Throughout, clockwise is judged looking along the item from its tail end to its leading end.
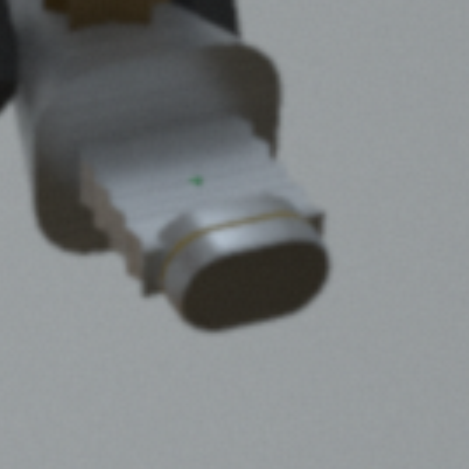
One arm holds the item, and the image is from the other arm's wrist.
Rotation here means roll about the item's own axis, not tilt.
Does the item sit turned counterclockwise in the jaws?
no
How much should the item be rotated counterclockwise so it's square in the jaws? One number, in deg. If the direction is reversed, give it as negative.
9
